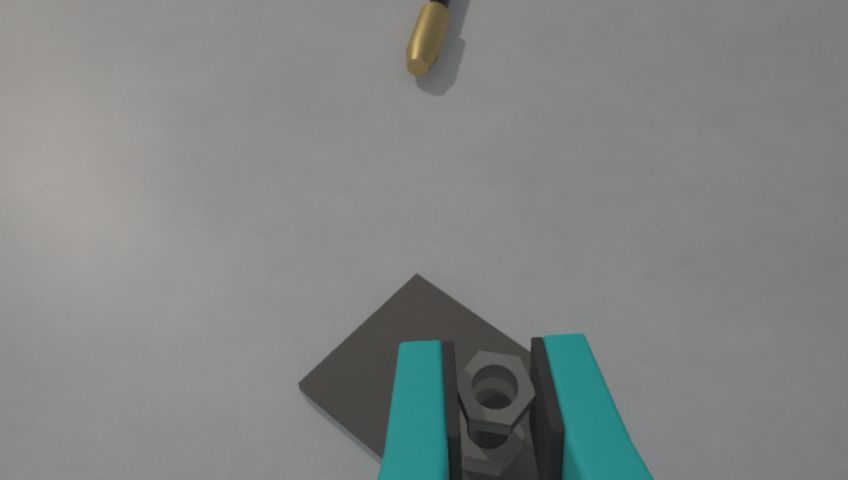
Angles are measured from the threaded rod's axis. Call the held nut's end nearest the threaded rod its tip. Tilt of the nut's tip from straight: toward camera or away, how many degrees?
Away, 10°
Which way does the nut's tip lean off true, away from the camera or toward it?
Away
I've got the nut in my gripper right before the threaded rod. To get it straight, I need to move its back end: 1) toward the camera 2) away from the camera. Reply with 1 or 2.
2
